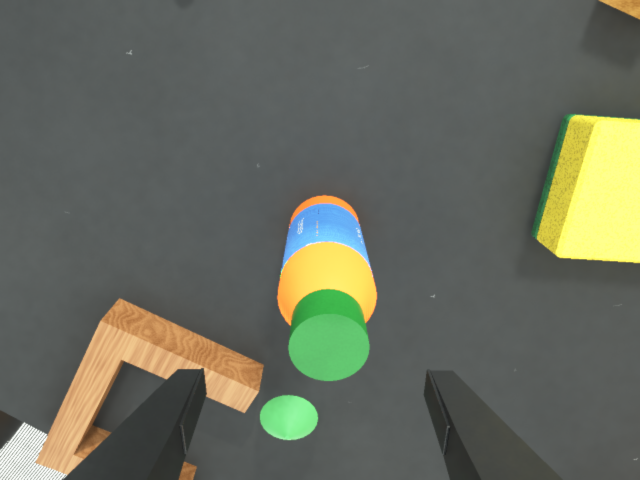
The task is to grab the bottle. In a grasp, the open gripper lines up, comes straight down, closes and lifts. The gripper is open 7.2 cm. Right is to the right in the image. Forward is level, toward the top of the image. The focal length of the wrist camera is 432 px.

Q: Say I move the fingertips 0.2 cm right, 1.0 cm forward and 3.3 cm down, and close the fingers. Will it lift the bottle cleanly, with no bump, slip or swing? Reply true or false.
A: true

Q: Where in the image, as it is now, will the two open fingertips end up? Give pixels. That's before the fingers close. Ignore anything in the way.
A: (229, 302) and (413, 304)
